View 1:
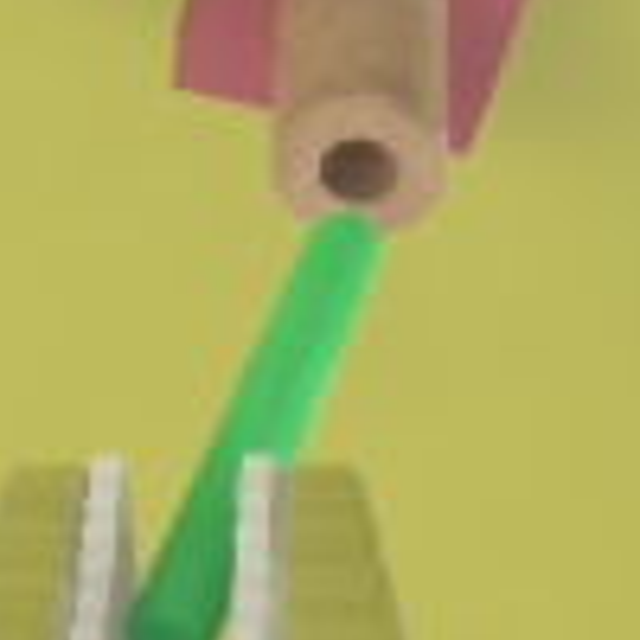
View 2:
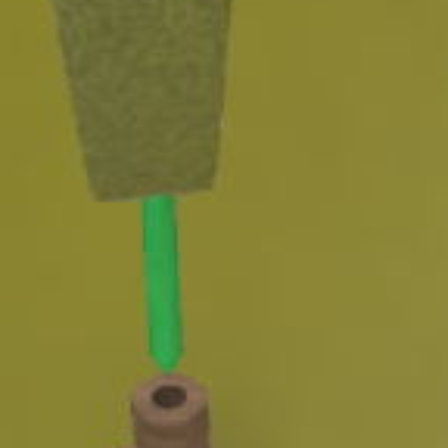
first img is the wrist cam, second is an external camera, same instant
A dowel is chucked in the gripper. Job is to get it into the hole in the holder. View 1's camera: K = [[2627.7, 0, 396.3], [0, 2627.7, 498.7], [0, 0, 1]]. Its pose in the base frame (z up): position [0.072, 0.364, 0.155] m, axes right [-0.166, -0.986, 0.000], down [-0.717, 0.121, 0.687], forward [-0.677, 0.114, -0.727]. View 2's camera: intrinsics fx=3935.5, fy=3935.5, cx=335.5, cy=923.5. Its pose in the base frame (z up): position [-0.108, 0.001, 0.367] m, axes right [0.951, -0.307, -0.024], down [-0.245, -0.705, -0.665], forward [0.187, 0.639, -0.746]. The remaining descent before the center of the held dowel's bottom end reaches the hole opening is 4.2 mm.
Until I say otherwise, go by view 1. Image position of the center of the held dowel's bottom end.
x=356, y=217
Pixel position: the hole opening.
x=358, y=171
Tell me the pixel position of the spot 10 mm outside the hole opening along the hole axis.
x=357, y=281
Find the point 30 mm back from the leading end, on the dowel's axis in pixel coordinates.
x=198, y=570
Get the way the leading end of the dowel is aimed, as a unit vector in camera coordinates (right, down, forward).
[0.24, -0.64, 0.73]
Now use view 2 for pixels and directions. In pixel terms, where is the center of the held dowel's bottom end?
x=167, y=371
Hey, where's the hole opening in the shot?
x=169, y=396
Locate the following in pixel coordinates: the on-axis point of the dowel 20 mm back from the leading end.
x=159, y=227
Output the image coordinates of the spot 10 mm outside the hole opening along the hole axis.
x=164, y=336
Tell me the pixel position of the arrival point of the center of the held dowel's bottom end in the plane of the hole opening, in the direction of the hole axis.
x=168, y=396
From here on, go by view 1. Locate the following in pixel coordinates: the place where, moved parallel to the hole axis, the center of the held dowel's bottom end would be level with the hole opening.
x=357, y=172
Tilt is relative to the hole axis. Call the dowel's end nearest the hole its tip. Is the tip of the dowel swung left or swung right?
It's swung right.
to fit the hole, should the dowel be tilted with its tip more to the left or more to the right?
left
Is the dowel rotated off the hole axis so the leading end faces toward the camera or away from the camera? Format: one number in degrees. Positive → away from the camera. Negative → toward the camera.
2
